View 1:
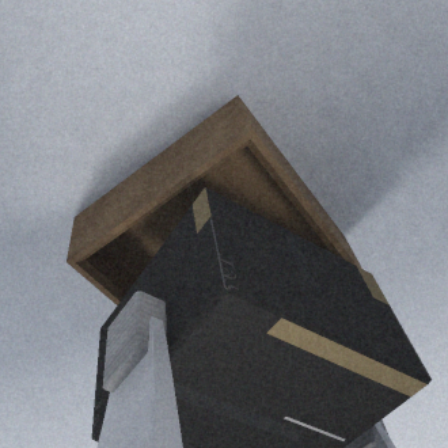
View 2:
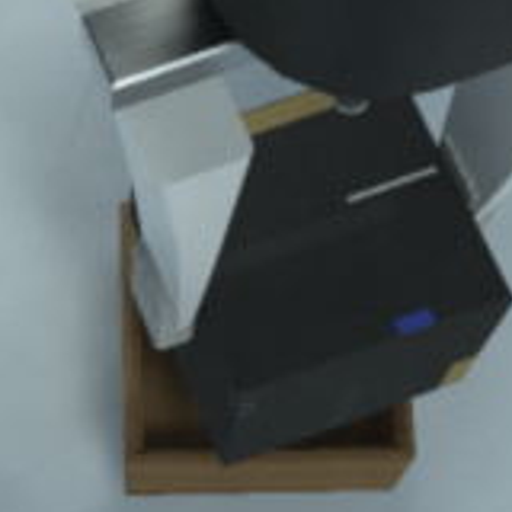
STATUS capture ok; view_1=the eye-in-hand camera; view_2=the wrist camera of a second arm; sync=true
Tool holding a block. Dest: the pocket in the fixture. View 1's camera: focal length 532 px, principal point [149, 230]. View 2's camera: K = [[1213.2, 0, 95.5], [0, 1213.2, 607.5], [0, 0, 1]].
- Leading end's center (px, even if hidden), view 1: [231, 299]
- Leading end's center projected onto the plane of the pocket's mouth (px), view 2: [287, 329]
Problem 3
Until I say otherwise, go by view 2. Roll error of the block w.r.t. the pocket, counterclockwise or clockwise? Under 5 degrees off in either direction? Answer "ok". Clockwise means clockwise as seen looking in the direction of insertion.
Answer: Counterclockwise
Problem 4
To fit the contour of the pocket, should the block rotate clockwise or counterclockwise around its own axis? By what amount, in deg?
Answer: Clockwise, 20 degrees
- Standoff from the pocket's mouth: 7.1 mm
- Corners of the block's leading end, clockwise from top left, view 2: [134, 253], [354, 175], [453, 380], [225, 464]
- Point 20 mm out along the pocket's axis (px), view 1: [230, 318]
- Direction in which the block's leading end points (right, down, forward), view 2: [0.01, 0.23, 0.97]
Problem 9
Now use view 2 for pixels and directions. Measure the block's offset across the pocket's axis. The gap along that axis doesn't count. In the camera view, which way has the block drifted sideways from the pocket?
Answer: To the right
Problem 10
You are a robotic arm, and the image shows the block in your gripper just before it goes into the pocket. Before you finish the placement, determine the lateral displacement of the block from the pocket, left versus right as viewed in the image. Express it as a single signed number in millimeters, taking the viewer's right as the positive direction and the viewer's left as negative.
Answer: +5.4 mm
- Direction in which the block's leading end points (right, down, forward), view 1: [-0.02, -0.57, 0.82]
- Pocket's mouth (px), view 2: [264, 325]
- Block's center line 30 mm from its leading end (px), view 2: [313, 247]
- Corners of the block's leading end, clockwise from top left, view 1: [205, 189], [365, 272], [250, 383], [104, 325]
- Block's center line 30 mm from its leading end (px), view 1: [248, 380]
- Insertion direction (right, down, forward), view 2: [0.01, 0.23, 0.97]
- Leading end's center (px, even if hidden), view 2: [291, 315]
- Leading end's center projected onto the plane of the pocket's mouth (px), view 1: [227, 284]
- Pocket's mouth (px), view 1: [221, 272]
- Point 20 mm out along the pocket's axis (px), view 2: [275, 284]
